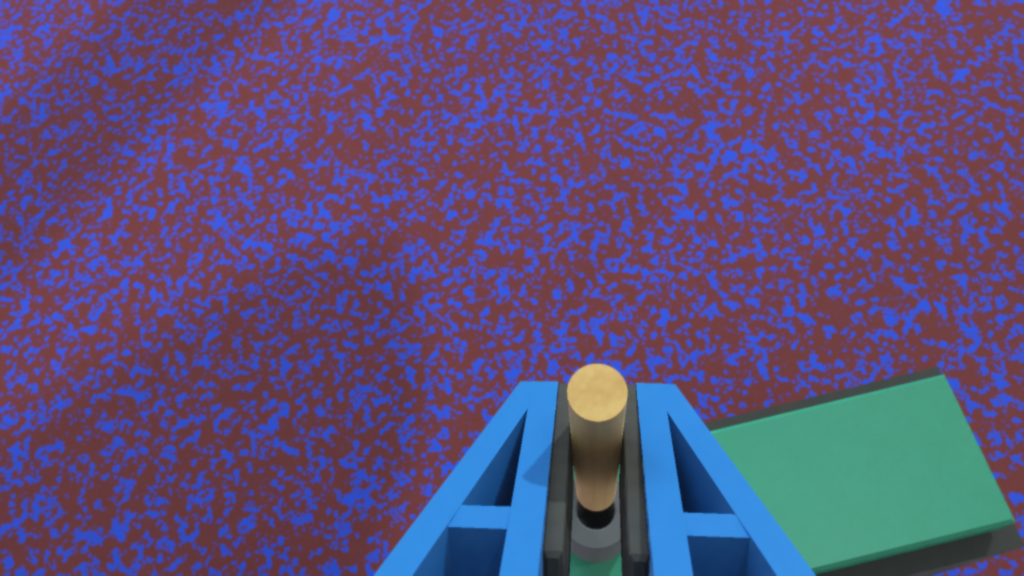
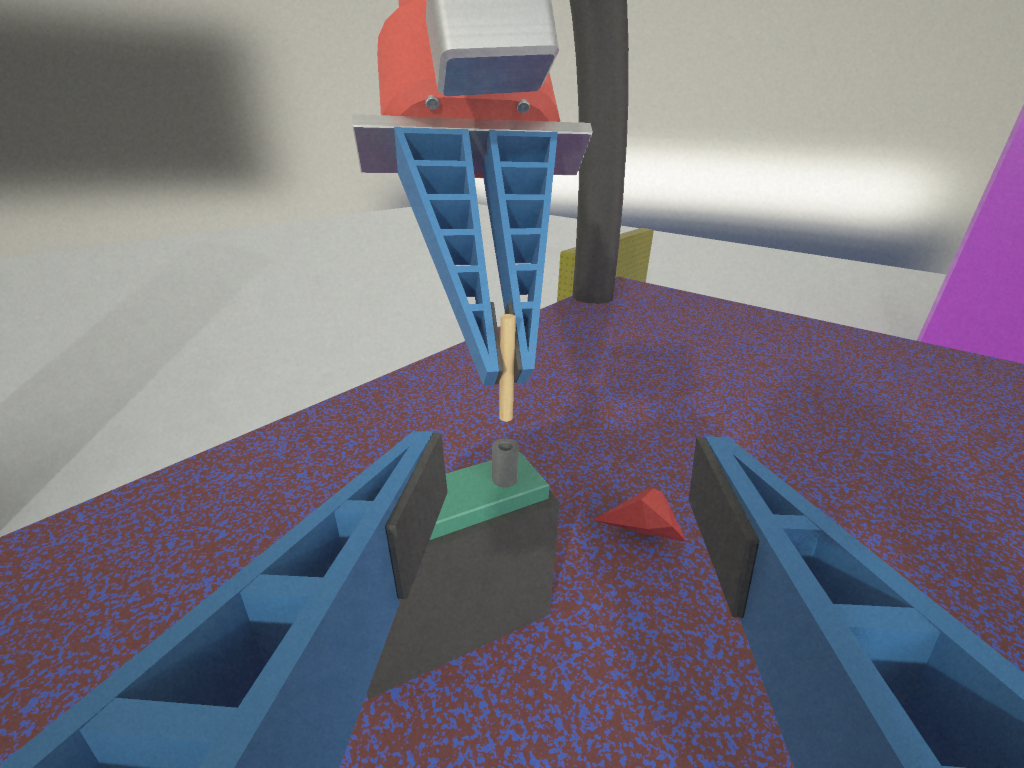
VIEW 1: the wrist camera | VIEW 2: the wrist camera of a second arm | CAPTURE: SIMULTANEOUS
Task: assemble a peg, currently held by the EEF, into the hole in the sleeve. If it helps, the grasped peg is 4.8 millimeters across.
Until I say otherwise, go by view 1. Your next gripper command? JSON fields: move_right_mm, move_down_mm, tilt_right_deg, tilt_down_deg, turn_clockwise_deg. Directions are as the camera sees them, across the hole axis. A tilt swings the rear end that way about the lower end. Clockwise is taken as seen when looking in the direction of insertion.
{"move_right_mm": 0.0, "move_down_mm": 0.0, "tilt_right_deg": 0, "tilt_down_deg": 0, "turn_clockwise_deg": 0}
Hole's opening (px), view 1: [595, 509]
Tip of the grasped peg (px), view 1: [595, 490]
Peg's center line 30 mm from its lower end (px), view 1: [596, 420]
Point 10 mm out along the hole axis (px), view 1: [595, 494]
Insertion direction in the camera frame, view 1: [0.09, 0.43, 0.90]
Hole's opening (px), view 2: [505, 446]
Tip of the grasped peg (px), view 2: [506, 417]
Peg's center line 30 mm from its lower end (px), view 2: [507, 339]
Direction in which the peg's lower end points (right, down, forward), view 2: [-0.03, 0.88, 0.47]
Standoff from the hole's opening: 12 mm
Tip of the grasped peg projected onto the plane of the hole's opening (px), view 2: [505, 446]
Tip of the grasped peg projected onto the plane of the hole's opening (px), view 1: [595, 509]
